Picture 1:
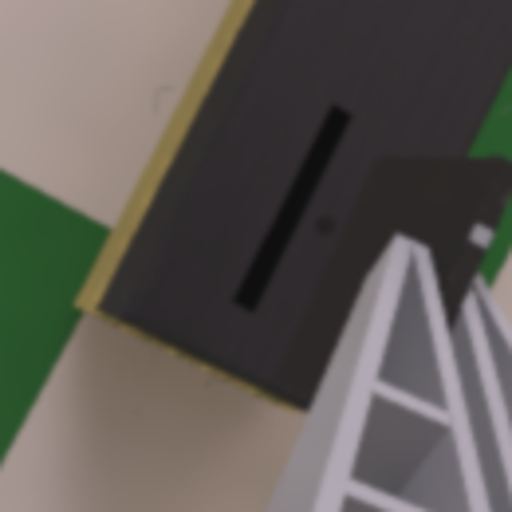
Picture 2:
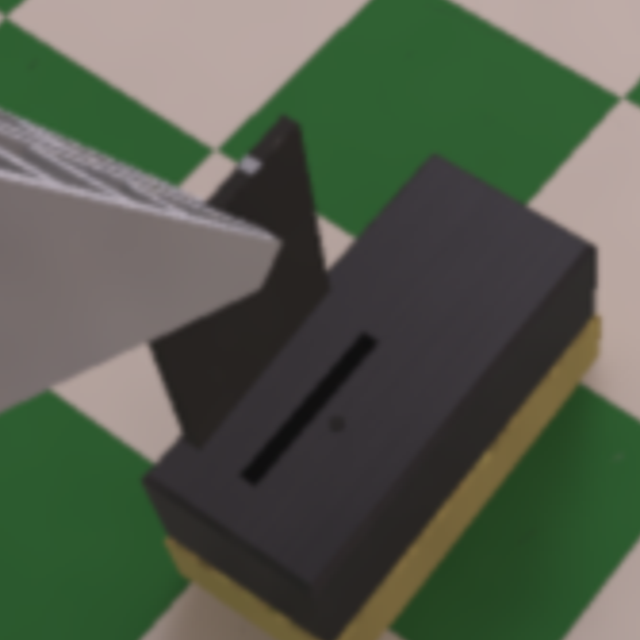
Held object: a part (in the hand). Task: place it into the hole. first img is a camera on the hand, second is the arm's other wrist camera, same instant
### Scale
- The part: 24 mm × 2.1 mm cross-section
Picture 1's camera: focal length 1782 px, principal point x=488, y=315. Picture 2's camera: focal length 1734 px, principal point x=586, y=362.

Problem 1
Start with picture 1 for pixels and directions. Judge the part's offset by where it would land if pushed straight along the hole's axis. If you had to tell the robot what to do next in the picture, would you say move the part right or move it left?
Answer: I'd say move it right.

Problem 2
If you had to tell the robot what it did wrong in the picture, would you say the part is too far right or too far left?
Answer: I'd say it's too far left.

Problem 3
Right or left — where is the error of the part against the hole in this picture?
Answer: Left

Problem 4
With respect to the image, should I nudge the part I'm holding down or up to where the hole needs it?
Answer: up

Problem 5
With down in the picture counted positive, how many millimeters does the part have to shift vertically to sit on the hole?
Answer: -6.4 mm

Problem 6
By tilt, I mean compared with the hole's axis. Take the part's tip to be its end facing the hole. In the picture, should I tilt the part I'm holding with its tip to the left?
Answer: No

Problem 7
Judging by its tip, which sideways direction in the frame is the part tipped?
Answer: Left

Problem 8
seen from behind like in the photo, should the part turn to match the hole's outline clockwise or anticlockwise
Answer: clockwise

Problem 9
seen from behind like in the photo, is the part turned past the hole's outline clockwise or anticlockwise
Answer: anticlockwise
